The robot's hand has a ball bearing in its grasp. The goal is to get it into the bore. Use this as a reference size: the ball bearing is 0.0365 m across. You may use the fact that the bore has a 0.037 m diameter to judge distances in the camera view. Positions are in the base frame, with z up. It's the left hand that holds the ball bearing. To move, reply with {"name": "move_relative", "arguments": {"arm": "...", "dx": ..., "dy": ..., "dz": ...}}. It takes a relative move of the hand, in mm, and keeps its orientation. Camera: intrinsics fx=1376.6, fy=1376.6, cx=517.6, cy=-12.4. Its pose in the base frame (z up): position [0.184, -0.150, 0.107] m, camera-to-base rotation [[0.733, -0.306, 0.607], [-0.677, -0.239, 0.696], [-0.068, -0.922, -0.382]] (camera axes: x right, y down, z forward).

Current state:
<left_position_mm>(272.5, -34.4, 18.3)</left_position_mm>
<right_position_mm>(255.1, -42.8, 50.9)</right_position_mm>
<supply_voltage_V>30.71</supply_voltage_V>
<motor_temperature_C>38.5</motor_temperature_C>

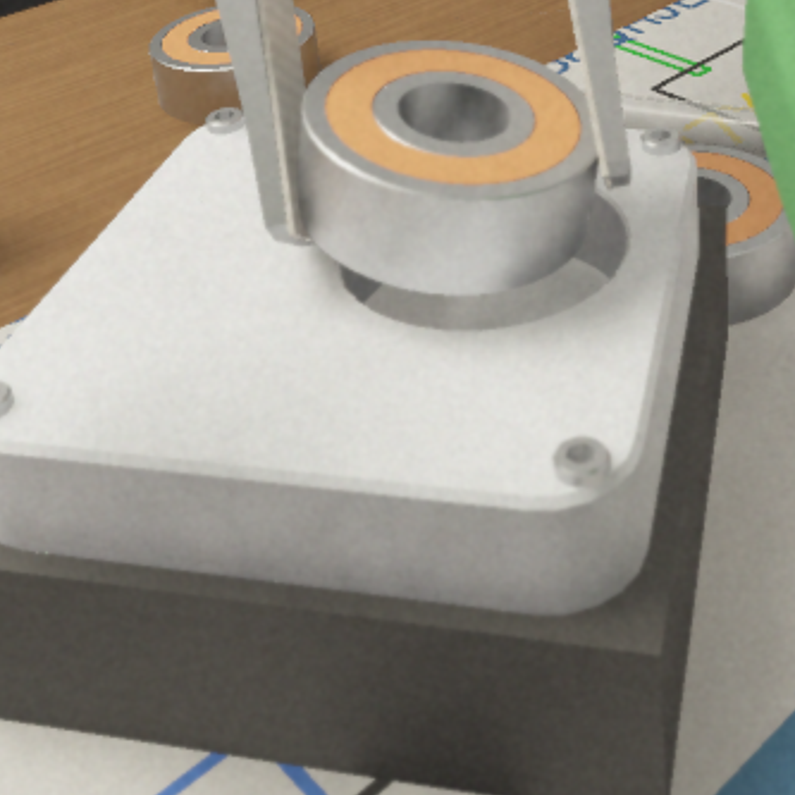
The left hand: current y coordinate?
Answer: -34.4
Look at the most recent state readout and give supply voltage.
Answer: 30.71 V
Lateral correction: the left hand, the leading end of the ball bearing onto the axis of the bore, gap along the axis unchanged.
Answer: {"name": "move_relative", "arguments": {"arm": "left", "dx": 4.6, "dy": -1.3, "dz": 0.0}}
